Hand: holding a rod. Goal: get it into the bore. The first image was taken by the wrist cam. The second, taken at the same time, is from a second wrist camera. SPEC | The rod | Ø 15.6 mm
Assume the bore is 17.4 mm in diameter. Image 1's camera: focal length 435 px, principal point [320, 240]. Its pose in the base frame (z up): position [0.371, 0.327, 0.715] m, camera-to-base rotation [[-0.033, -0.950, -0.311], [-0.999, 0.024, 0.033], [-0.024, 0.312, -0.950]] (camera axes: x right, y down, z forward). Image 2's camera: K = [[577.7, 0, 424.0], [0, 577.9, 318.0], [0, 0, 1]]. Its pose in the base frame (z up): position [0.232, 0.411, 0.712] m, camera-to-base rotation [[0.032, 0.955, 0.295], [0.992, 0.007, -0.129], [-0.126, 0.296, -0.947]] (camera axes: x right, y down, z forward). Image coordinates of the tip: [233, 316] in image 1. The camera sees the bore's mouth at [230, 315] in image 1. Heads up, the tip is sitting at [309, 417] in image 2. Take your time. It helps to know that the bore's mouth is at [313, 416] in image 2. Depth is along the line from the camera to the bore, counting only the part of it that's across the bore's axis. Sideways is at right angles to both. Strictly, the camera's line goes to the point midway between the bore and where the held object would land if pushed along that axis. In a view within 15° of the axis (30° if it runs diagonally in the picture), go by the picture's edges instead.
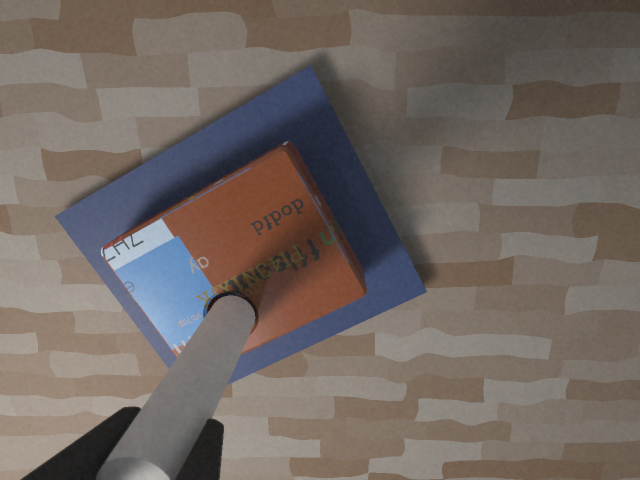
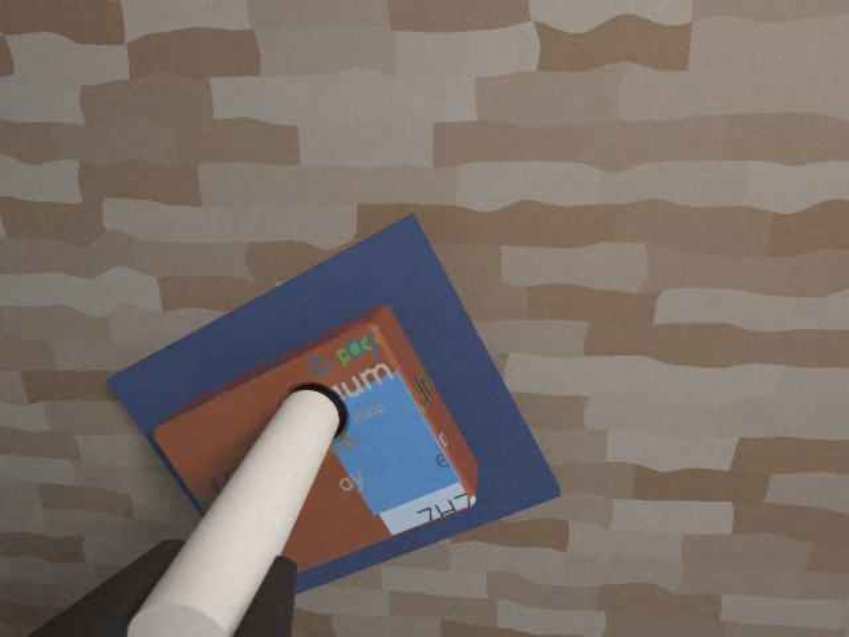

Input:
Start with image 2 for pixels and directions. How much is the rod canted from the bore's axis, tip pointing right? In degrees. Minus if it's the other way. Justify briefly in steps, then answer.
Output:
Tip at [309, 417]
50 mm back along its center line: [235, 548]
If it were straight, that would be at [221, 545]
The difference has a component of 12.9 px right
At about 5.6 px/mm, that's 12.9 / 5.6 = 2.3 mm
Its tail end leans asin(2.3 / 50) = 3° that way, so its tip points left
Answer: -3

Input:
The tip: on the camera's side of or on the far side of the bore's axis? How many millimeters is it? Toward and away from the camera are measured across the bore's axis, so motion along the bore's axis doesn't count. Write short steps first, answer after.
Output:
Image 2: tip at [309, 417], bore at [313, 416]
Image 1: tip at [233, 316], bore at [230, 315]
Let g be the gap along the axis, d the offset away from image 2's camera, and s the offset to the right in image 2
s ≈ -0.6 mm
In image 2 it looks 0.9 mm out along the axis: 0.53 g + 0.85 d = 0.9
In image 1 it looks -0.2 mm out along the axis: 0.51 g - 0.85 d - 0.12 s = -0.2
Solving: g = 0.6 mm, d = 0.7 mm
Answer: 0.7 mm to the far side
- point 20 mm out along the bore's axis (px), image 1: [216, 347]
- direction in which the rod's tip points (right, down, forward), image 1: [0.08, -0.30, 0.95]
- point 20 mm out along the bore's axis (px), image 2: [286, 455]
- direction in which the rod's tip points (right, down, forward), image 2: [0.08, -0.30, 0.95]
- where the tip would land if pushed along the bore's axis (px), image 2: [310, 416]
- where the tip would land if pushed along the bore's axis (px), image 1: [233, 315]

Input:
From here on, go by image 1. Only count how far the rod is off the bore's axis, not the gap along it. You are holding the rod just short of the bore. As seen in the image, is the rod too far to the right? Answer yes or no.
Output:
Yes

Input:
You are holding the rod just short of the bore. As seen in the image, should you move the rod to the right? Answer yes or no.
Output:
No
